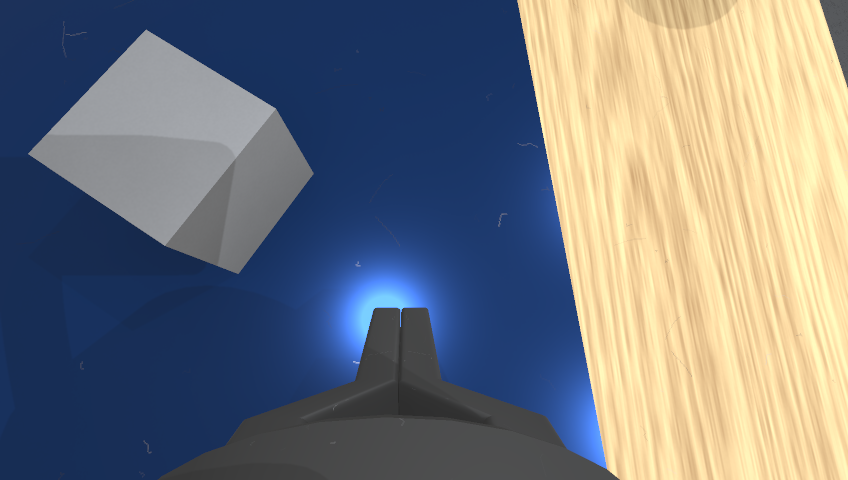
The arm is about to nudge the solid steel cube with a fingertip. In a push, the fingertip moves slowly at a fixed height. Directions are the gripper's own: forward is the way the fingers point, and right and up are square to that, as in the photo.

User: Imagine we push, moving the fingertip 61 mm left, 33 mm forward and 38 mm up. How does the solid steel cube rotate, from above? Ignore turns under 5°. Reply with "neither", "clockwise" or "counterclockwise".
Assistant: neither

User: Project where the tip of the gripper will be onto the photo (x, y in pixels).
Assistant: (191, 159)
